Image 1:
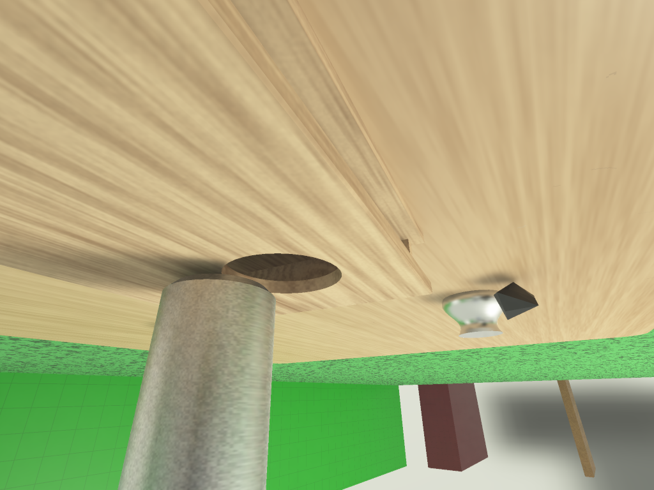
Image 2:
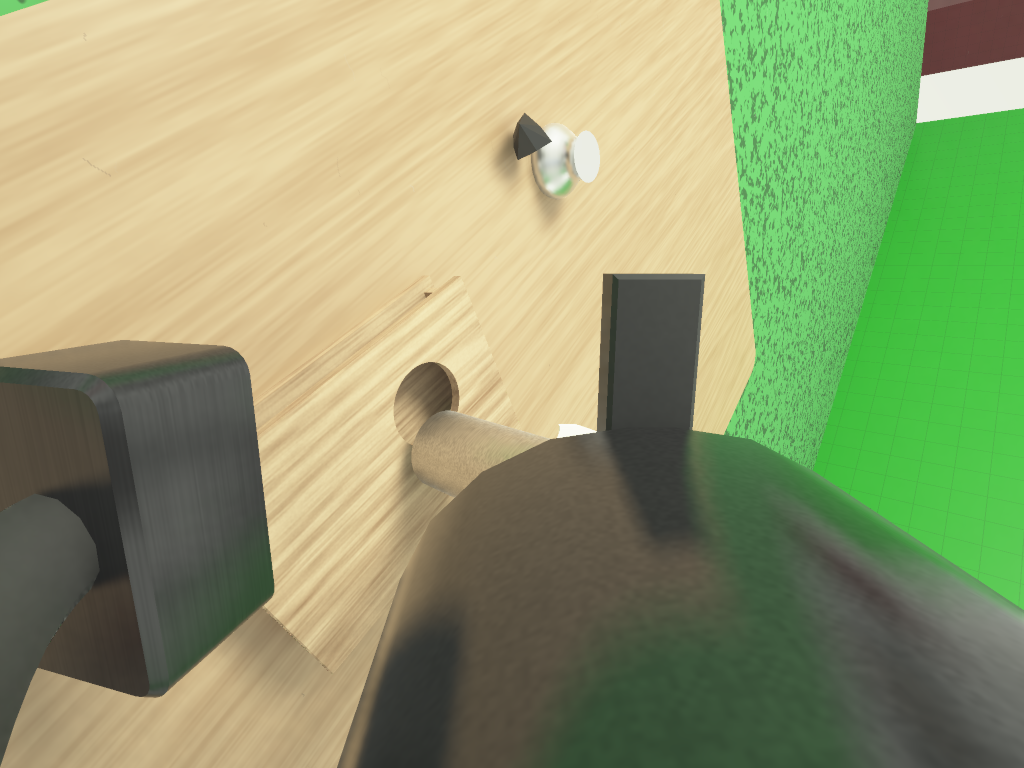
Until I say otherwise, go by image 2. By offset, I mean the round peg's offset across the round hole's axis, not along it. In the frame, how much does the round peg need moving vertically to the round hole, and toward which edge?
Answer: 12 mm, toward the top edge
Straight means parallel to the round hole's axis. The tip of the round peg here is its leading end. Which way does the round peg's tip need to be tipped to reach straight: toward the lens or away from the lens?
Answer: Toward the lens, by 3°.
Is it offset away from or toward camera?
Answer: Away
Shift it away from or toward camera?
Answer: Toward
